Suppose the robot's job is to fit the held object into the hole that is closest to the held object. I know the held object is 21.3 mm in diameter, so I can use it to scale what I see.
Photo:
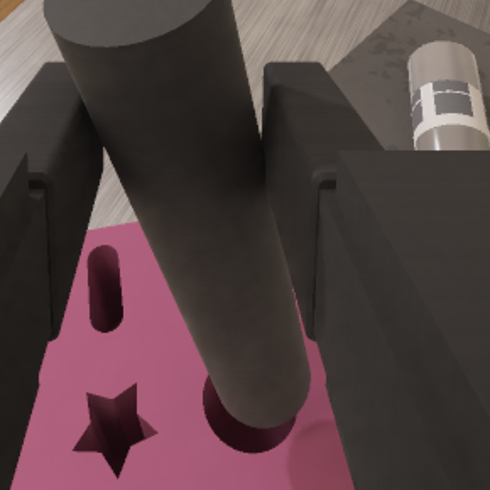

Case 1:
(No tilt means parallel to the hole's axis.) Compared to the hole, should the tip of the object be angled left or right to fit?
Left.

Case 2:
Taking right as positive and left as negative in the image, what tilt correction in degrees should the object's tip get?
-8°

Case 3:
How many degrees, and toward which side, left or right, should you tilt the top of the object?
8 degrees, right

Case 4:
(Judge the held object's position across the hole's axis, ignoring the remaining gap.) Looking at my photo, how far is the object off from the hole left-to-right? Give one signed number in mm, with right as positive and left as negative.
+2.7 mm
